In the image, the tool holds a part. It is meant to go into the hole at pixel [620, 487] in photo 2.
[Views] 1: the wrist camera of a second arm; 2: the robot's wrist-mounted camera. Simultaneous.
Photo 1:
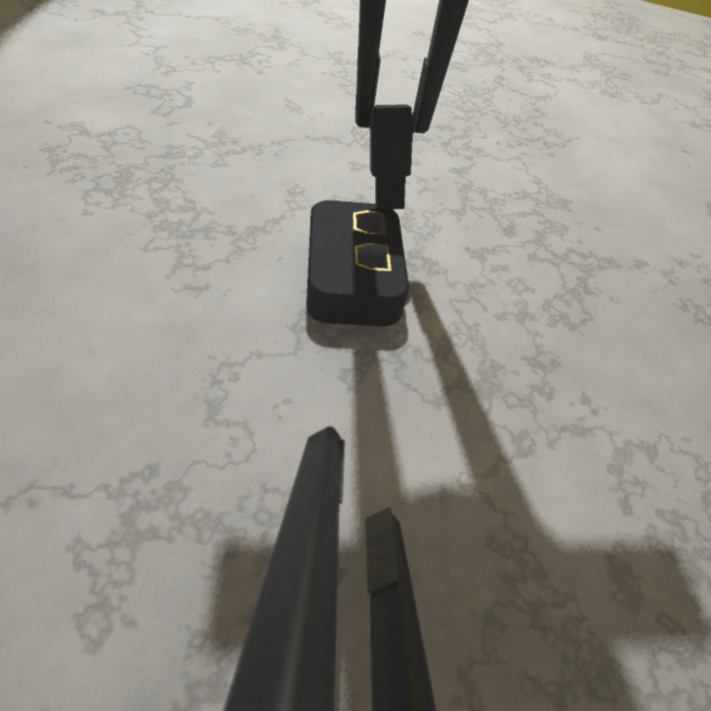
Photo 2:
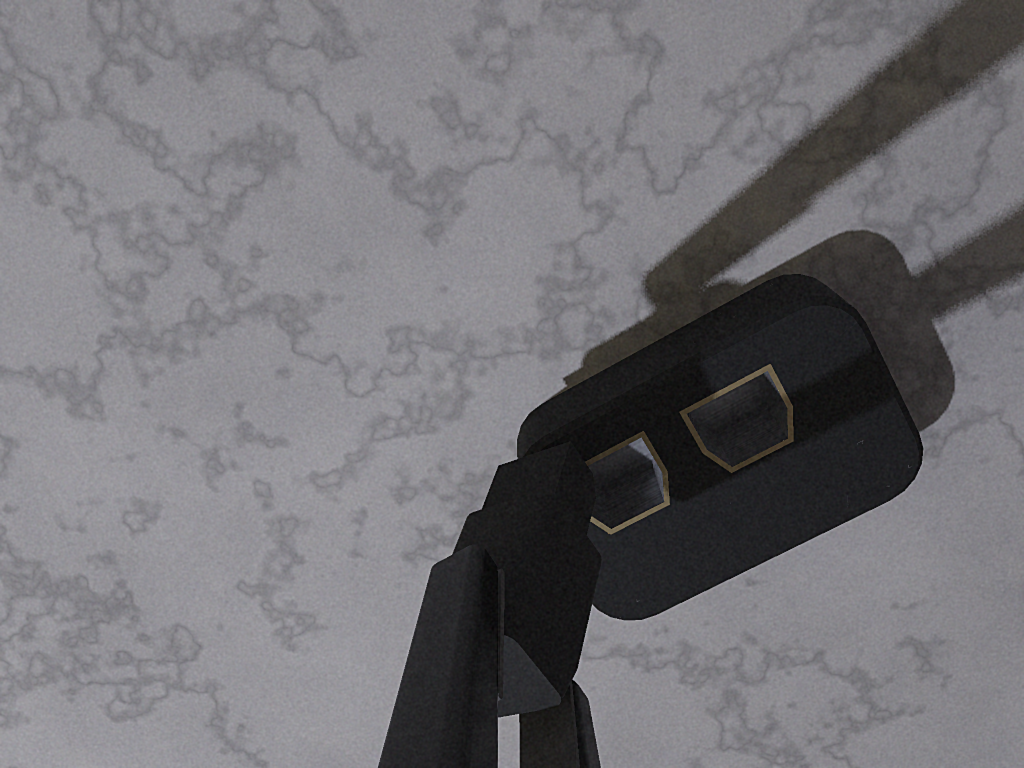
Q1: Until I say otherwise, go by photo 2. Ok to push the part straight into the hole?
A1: Not yet. Tilt the part's rear end 16 degrees right and 14 degrees toward the camera, pivoting on its leading end. Move the part 12 mm right and 6 mm away from the camera. Then push it straight in.
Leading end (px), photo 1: (389, 205)
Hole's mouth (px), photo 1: (369, 222)
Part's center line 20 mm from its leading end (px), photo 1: (390, 161)
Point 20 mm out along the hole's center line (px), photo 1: (376, 184)
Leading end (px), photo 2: (552, 478)
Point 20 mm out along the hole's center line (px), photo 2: (633, 543)
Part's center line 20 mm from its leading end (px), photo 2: (526, 562)
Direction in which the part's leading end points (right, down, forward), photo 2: [0.24, -0.58, 0.78]
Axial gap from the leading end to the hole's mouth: 4 mm
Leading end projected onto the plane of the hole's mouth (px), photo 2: (551, 468)
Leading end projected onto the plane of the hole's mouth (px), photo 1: (388, 212)
